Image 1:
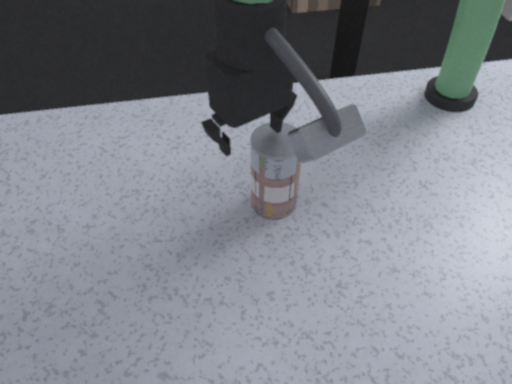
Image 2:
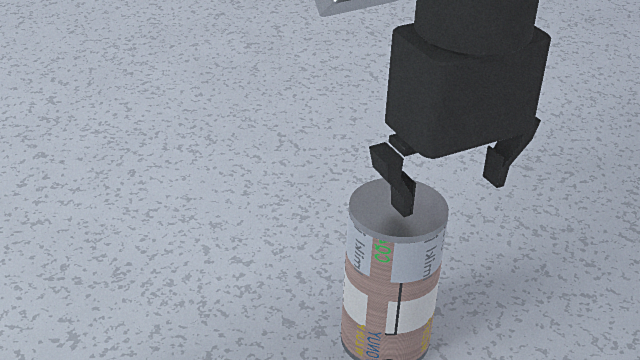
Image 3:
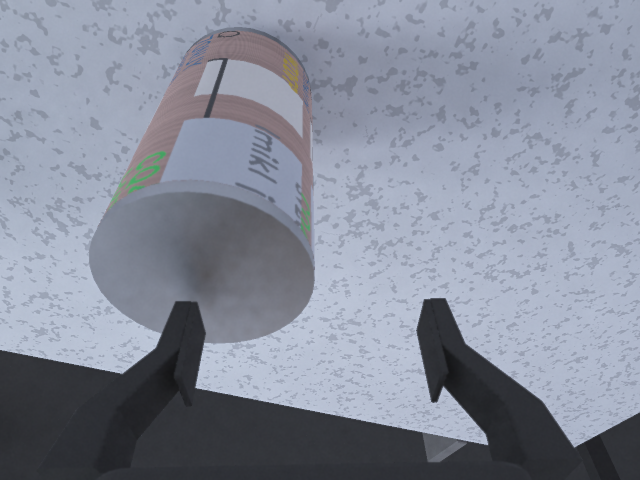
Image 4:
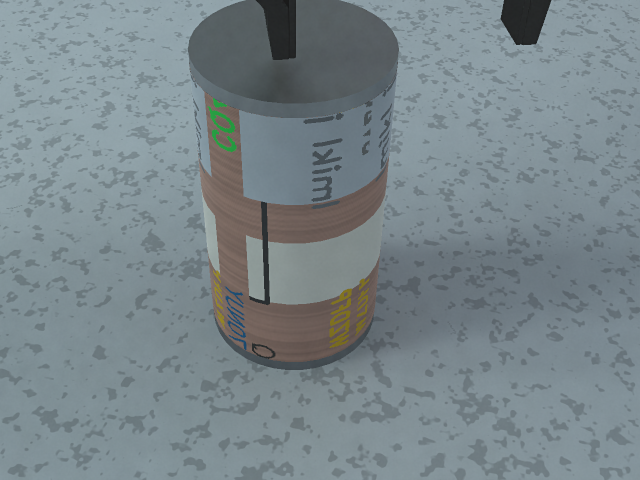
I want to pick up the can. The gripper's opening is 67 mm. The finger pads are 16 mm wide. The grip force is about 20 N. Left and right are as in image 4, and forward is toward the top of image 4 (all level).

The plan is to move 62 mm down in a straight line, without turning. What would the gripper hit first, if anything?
The can
